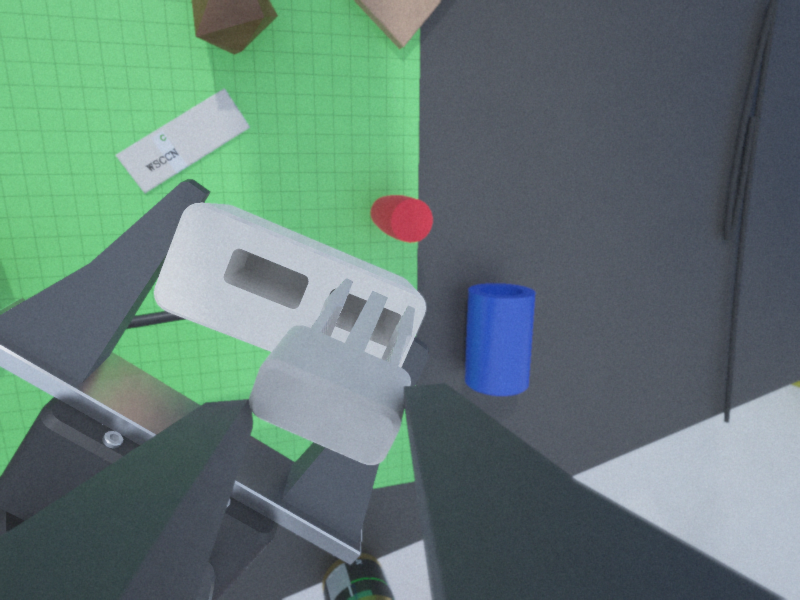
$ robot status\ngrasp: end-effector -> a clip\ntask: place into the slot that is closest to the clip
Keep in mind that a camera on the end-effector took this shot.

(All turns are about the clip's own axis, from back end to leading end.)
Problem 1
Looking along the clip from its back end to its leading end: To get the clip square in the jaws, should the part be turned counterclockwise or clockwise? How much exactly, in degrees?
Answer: 26 degrees counterclockwise
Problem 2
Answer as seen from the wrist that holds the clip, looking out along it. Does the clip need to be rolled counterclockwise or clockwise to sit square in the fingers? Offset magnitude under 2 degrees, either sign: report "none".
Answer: Counterclockwise
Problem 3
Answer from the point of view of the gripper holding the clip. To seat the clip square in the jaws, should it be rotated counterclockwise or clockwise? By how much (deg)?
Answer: 26 degrees counterclockwise
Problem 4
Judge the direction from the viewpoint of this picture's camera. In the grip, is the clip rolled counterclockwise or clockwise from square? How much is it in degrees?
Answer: 26 degrees clockwise
